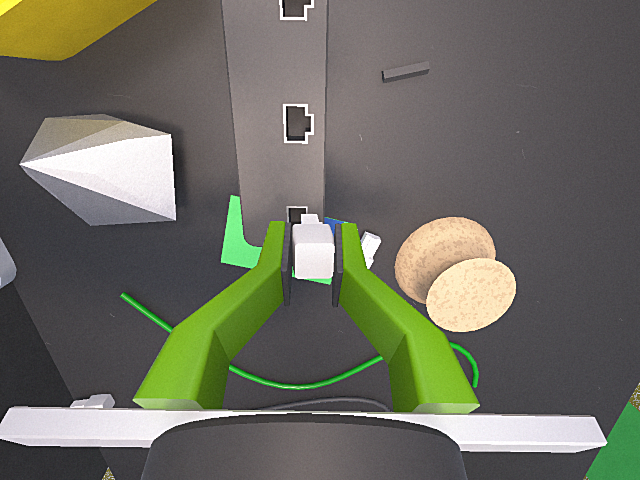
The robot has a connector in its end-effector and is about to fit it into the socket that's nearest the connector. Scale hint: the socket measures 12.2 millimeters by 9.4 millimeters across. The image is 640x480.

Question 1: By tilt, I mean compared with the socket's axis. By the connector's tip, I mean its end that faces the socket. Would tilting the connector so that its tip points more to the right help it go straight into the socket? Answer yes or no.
yes
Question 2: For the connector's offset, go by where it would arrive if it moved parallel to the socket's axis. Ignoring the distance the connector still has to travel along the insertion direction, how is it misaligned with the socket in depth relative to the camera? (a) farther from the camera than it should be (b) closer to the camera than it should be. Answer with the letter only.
a
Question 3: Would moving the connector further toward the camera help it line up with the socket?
Yes
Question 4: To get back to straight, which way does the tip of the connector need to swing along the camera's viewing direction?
Toward the camera
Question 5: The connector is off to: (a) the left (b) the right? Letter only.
b
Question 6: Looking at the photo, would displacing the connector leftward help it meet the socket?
Yes
